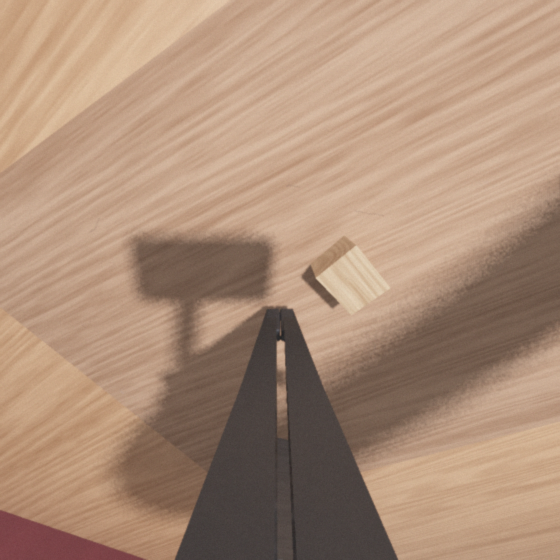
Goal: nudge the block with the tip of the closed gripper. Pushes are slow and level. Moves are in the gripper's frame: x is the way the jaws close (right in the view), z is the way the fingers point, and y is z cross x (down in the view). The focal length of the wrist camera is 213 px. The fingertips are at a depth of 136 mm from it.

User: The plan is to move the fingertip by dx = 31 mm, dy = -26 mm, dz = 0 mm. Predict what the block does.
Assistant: It slides, and turns clockwise by about 25° (seen from above).
